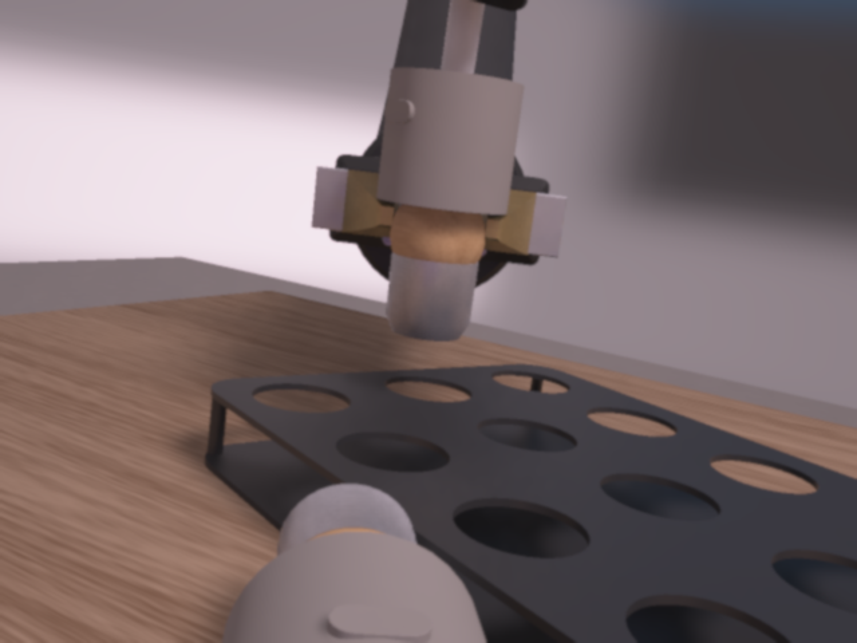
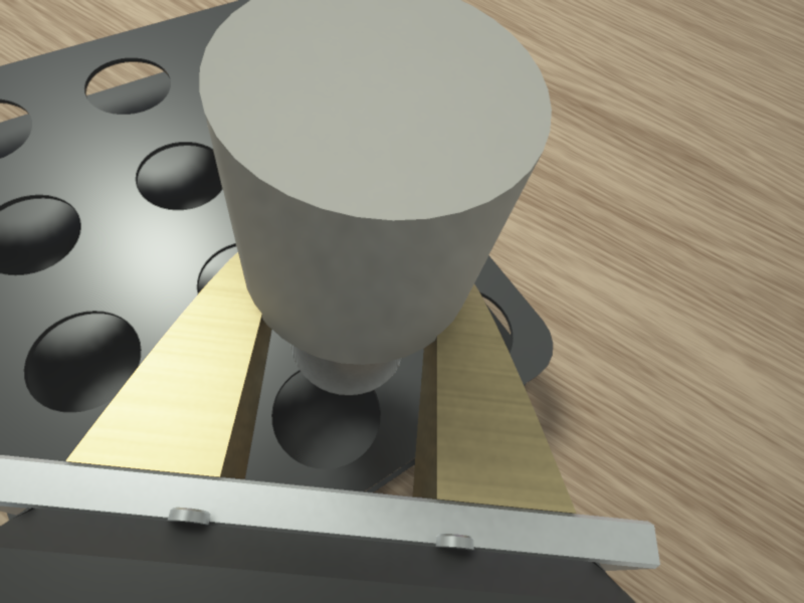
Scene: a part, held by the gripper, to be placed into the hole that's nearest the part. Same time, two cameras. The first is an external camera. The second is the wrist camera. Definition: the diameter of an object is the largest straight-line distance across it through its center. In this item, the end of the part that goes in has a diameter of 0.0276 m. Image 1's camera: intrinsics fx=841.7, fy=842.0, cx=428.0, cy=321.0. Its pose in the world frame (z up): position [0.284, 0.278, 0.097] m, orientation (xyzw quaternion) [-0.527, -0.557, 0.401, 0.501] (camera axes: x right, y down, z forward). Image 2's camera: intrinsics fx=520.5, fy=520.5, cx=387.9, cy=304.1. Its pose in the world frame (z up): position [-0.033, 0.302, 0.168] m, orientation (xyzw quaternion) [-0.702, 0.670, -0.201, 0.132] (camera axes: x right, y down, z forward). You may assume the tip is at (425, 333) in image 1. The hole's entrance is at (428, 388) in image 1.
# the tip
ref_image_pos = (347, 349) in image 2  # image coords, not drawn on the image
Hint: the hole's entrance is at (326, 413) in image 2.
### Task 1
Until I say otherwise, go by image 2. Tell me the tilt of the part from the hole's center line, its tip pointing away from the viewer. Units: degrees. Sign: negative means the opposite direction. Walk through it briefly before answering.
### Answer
If it were straight, the part would be seen about 22° from end-on
It's seen about 23° from end-on
Its tail end leans 23 - 22 = 1° away from the viewer, so its tip points toward the viewer
So: -1
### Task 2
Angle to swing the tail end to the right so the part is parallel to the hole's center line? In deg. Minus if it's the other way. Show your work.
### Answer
Tip at (347, 349)
50 mm back along its center line: (362, 231)
If it were straight, that would be at (357, 235)
The difference has a component of 4.3 px to the right
At about 5.97 px/mm, that's 4.3 / 5.97 = 0.7 mm
Its tail end leans asin(0.7 / 50) = 1° that way, so its tip points to the left
So: -1
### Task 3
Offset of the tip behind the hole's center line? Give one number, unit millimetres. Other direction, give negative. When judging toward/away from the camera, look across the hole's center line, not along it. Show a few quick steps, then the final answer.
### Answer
Image 2: tip at (347, 349), hole at (326, 413)
Image 1: tip at (425, 333), hole at (428, 388)
Let g be the gap along the axis, d the offset away from image 2's camera, and s the offset to the right in image 2
s ≈ 4.5 mm
In image 2 it looks 15.7 mm out along the axis: 0.27 g + 0.96 d - 0.06 s = 15.7
In image 1 it looks 17.6 mm out along the axis: 0.97 g - 0.25 d - 0.03 s = 17.6
Solving: g = 21.0 mm, d = 10.7 mm
So: 10.7
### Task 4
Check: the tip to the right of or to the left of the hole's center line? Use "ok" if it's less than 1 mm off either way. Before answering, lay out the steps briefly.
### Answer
Tip at (347, 349), hole at (326, 413)
Gap along the axis ≈ 21.1 mm
Pushed straight in, it lands at (344, 376)
Its miss has a component of 16.1 px to the right
Scale that way ≈ 3.55 px/mm
Offset = 16.1 / 3.55 = 4.5 mm
So: right
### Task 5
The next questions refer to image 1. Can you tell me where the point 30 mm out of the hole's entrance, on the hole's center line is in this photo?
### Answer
(440, 302)
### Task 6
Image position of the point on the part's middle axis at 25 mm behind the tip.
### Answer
(435, 256)
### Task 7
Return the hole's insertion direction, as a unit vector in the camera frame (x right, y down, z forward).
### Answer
[-0.13, 0.98, 0.18]
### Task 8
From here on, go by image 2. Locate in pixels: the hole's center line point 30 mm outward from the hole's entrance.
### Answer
(326, 377)
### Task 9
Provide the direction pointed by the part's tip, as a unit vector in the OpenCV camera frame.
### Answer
[-0.12, 0.47, 0.87]
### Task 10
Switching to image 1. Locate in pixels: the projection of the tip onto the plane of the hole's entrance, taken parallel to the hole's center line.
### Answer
(417, 395)
